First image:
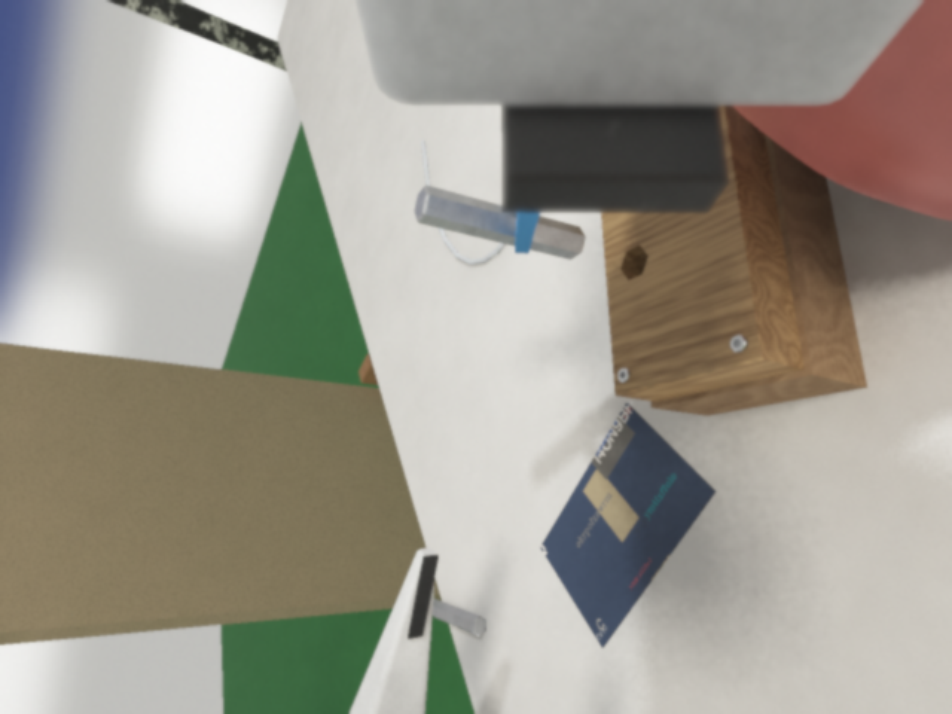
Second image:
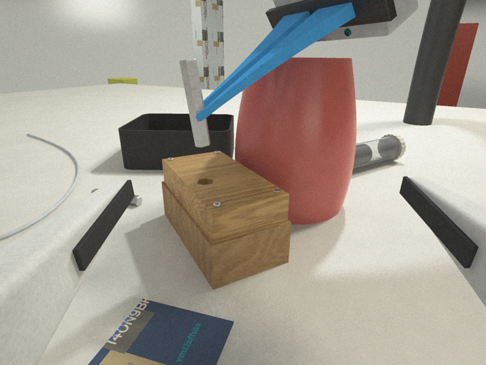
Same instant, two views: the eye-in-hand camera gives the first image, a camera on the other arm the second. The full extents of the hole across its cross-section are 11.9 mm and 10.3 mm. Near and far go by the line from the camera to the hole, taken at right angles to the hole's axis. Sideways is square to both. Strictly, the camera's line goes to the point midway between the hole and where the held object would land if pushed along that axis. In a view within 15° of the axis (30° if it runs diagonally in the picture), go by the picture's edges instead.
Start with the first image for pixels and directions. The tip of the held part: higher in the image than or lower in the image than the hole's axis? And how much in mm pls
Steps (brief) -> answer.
Tip at (577, 243), hole at (634, 262)
Gap along the axis ≈ 24.6 mm
Pushed straight in, it lands at (633, 262)
Its miss has a component of 0.4 px toward the top of the picture
Scale that way ≈ 3.18 px/mm
Offset = 0.4 / 3.18 = 0.1 mm
Answer: 0.1 mm higher
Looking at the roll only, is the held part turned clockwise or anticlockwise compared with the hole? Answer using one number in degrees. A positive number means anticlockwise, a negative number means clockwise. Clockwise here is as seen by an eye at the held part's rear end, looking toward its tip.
0
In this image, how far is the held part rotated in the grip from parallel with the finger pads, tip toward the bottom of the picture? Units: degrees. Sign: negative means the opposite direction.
0
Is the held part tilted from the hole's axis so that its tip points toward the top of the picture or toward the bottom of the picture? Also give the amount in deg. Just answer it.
3 degrees up
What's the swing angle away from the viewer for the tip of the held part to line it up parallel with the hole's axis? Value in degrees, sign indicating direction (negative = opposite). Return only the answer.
+7
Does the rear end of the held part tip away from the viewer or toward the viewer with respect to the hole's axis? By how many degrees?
7 degrees away
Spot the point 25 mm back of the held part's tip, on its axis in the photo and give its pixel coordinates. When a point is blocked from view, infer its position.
(504, 225)
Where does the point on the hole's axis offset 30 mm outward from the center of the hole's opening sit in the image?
(564, 239)
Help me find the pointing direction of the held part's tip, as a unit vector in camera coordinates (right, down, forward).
[0.90, 0.13, 0.42]
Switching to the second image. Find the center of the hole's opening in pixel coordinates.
(205, 181)
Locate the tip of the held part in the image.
(203, 145)
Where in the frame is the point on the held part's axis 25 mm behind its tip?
(196, 105)
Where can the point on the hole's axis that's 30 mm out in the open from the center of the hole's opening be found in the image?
(203, 137)
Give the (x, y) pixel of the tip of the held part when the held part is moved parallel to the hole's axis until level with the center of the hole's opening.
(204, 181)
